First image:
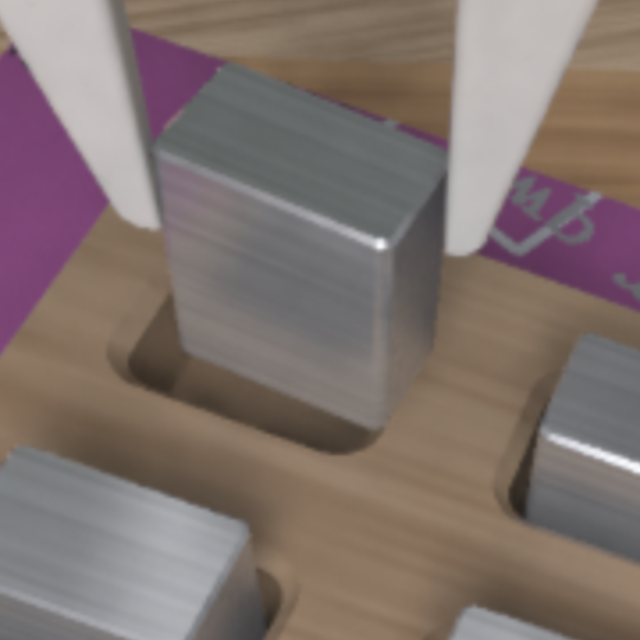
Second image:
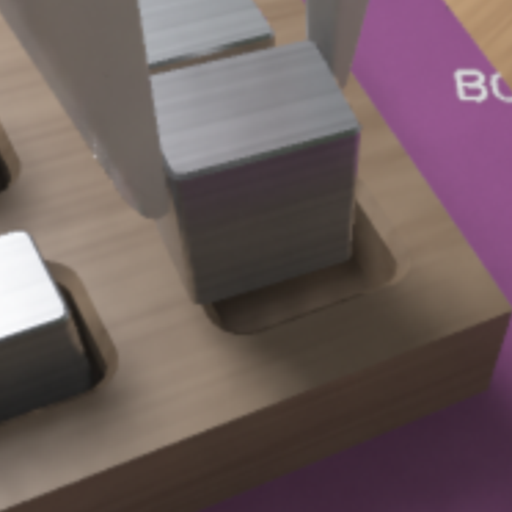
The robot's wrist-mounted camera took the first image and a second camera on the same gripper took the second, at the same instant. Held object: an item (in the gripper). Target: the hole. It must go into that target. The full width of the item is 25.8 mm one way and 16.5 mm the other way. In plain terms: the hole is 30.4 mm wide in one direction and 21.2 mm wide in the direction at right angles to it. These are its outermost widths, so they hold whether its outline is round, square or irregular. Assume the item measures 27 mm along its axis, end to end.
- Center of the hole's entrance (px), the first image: (271, 342)
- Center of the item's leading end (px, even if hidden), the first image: (310, 347)
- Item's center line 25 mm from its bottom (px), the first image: (305, 163)
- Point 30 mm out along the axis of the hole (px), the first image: (244, 126)
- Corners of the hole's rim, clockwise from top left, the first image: (191, 242), (420, 323), (355, 449), (112, 362)
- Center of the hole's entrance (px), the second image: (291, 248)
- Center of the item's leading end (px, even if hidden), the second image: (254, 241)
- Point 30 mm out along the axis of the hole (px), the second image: (288, 84)
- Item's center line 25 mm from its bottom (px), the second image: (247, 114)
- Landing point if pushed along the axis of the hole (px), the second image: (255, 254)
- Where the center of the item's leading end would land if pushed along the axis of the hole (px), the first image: (311, 364)
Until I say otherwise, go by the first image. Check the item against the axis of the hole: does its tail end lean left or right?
Right
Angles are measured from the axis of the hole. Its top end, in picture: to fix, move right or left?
left
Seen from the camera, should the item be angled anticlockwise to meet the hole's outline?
Yes
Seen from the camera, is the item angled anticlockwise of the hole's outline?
No
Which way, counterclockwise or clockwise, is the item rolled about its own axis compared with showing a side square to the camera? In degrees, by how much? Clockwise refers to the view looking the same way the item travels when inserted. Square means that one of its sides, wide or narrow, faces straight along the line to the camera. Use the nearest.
Clockwise, 27 degrees
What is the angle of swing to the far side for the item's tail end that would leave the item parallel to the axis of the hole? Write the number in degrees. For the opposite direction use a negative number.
-3
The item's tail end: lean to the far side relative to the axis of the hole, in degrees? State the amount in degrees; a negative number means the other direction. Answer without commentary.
3
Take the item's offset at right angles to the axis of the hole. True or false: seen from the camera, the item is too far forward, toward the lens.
True
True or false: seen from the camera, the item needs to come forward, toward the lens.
False
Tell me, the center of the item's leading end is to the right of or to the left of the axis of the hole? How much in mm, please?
Right, 4.5 mm
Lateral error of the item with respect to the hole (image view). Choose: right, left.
Right
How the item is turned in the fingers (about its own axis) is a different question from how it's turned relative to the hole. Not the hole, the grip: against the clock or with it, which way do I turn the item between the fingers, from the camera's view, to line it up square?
against
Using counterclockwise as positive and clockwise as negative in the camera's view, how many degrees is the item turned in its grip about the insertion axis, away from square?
-23°
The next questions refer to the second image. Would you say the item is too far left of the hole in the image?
Yes
